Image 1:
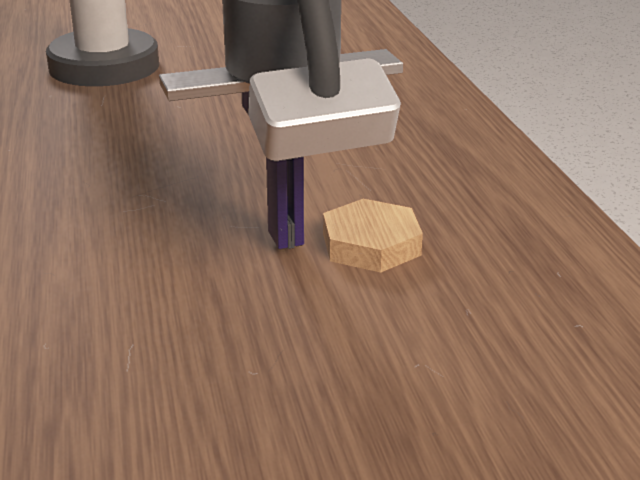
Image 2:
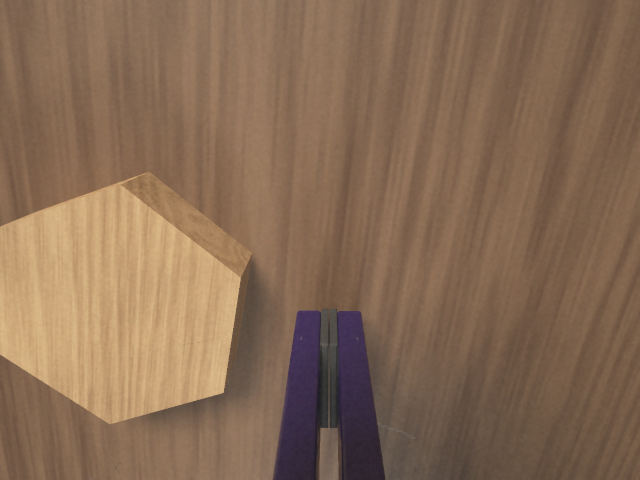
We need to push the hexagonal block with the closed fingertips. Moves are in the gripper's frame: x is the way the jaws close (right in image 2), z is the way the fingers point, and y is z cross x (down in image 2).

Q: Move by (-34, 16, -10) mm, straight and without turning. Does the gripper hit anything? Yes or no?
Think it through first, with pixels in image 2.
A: Path of the gripper's tip: (329, 346) to (186, 426)
Height above the table: 5 mm to 15 mm
After 18 mm, a finger hits the hexagonal block at (226, 359).
Answer: Yes

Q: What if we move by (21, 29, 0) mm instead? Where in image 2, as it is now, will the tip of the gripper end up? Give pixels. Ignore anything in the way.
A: (407, 441)

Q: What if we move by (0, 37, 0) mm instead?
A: (328, 463)

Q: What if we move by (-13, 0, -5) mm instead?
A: (273, 357)
